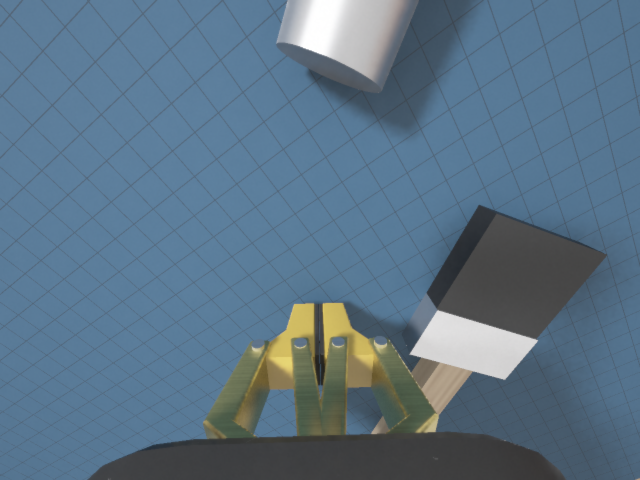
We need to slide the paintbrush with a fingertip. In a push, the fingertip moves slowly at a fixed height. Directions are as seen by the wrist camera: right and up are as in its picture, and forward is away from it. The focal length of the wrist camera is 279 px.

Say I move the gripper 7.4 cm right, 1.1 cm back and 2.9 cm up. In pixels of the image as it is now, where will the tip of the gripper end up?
[496, 256]

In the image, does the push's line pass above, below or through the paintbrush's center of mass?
Above it

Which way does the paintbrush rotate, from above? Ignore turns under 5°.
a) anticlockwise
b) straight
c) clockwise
c
